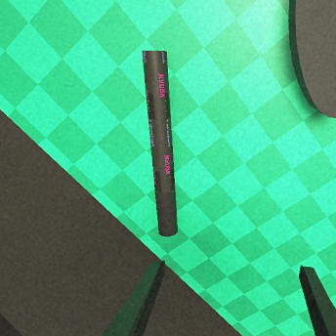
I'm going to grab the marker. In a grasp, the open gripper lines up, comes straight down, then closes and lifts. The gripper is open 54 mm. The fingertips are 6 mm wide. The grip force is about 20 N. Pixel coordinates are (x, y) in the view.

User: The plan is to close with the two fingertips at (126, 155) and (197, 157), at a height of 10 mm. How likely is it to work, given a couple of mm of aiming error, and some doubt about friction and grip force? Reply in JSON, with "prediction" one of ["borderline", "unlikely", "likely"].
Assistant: {"prediction": "borderline"}
